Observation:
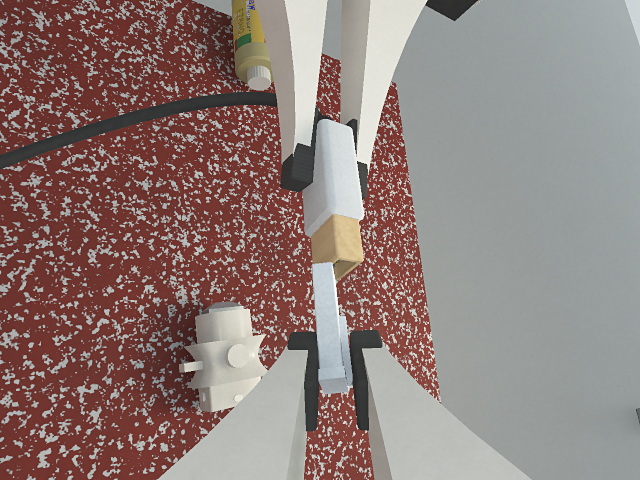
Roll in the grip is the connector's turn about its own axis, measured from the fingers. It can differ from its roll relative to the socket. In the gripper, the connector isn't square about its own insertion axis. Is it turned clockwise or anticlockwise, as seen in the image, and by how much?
anticlockwise, 4°
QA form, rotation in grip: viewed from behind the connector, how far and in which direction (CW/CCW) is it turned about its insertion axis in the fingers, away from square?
4° CCW
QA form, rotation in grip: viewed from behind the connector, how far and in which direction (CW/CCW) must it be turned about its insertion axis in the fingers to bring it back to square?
4° CW
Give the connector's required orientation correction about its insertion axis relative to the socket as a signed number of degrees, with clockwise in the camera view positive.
34°
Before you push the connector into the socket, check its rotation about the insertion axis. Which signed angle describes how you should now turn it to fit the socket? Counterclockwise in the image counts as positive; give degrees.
-34°
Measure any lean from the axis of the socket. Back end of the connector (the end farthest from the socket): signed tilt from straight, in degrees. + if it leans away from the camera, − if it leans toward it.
-4°
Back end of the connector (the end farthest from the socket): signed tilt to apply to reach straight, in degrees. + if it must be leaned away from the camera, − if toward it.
4°
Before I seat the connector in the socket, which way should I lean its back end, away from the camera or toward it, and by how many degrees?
Away from the camera, by 4 degrees.
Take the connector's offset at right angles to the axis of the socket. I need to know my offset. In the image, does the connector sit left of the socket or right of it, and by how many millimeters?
Left of it, 3.3 mm
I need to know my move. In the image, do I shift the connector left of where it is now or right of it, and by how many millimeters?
Right of it, 3.3 mm
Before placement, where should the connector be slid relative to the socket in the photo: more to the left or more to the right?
It should be slid more to the right.
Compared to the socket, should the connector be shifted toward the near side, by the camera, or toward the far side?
Toward the far side, 3.1 mm.
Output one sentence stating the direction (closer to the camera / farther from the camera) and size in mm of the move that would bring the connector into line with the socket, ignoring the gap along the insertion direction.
Move it 3.1 mm farther from the camera.
